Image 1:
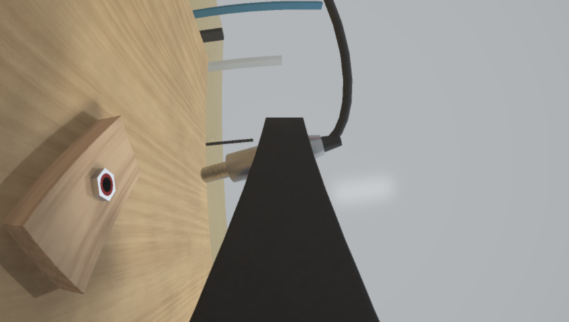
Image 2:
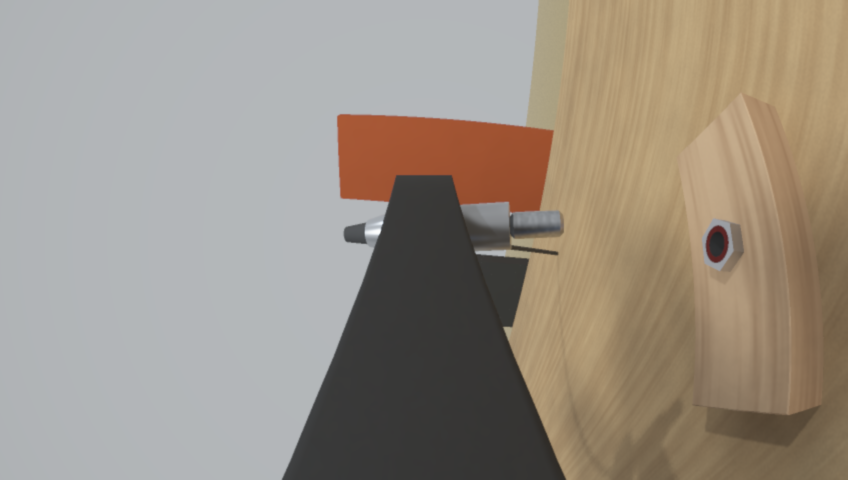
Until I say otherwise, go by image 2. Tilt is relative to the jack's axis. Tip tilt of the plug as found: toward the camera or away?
As found, the tip is tilted 11° toward the camera.
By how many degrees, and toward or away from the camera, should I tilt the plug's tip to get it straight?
11 degrees, away from the camera.
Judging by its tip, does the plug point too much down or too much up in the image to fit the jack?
up
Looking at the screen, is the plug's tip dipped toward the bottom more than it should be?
No
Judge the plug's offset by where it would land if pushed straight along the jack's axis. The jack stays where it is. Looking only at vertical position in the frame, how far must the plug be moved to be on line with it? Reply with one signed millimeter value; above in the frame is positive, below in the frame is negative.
-0.6 mm
